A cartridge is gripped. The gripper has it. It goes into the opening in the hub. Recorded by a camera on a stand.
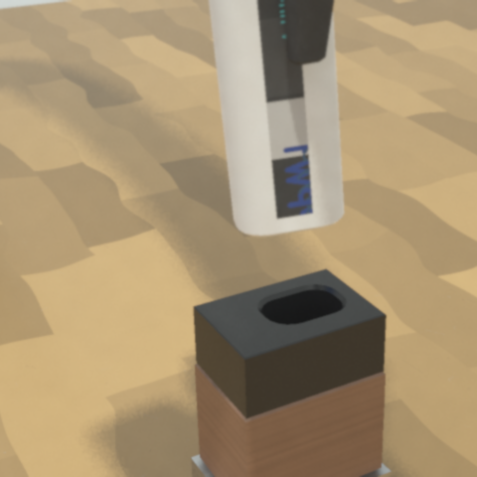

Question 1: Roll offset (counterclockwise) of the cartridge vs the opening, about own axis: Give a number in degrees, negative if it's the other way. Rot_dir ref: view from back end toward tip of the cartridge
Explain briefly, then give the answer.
Across its tip, its midline runs from (239, 225) to (337, 210)
Matched to the opening, that would run from (244, 232) to (331, 203)
So it's rolled about 19° clockwise
Answer: -19

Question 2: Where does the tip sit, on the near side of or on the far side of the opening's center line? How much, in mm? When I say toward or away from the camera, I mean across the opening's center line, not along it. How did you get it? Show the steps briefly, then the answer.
Tip at (288, 217), opening at (302, 303)
Gap along the axis ≈ 70.8 mm
Pushed straight in, it lands at (290, 441)
Its miss has a component of 135.9 px to the near side
Scale that way ≈ 1.74 px/mm
Offset = 135.9 / 1.74 = 78.1 mm
Answer: 78.1 mm to the near side

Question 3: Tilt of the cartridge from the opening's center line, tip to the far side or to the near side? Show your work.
If it were straight, the cartridge would be seen about 65° from end-on
It's seen about 63° from end-on
Its back end leans 65 - 63 = 2° to the near side, so its tip points to the far side
Answer: Far side

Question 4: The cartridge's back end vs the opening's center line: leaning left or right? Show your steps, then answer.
Tip at (288, 217)
50 mm back along its center line: (272, 26)
If it were straight, that would be at (287, 23)
The difference has a component of 14.9 px left
At about 4.31 px/mm, that's 14.9 / 4.31 = 3.5 mm
Its back end leans asin(3.5 / 50) = 4° that way, so its tip points right
Answer: Left

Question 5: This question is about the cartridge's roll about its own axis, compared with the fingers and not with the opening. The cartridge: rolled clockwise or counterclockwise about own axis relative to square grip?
Clockwise

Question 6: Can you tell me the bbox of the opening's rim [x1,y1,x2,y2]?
[261, 286, 342, 322]

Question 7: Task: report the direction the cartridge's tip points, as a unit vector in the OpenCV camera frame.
[0.08, 0.88, 0.47]

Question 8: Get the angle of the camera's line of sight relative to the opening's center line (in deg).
60
